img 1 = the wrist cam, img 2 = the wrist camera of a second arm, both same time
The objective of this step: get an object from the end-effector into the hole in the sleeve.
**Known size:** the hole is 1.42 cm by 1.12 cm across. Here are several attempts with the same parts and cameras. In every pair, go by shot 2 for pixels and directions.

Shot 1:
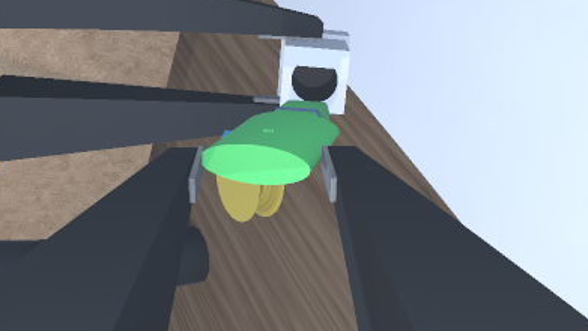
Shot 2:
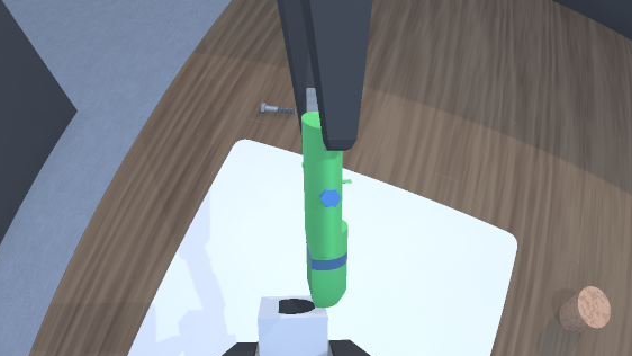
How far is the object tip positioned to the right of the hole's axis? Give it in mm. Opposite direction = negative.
9.1

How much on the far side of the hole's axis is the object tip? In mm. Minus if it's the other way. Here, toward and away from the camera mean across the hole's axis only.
-0.3

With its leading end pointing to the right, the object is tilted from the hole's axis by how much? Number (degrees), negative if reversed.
0
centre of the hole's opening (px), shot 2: (292, 306)
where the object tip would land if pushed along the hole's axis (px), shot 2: (322, 306)

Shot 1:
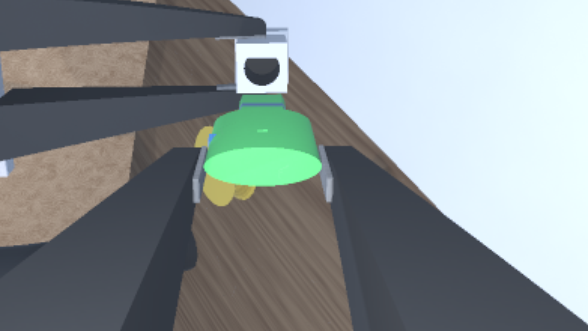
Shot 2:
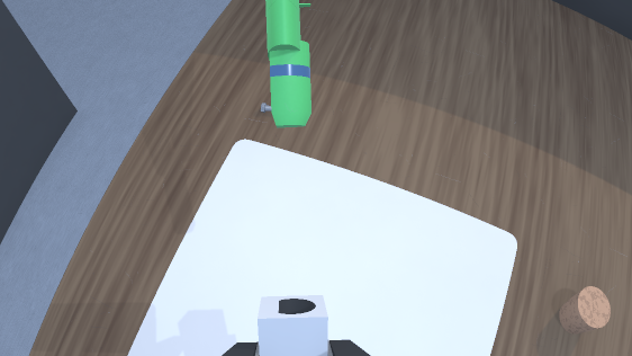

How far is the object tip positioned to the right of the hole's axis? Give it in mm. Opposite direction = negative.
0.0

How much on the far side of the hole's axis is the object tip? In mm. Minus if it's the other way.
0.0

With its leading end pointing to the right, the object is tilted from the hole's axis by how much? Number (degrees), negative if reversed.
0
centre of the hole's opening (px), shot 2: (292, 306)
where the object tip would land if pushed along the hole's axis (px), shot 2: (292, 306)
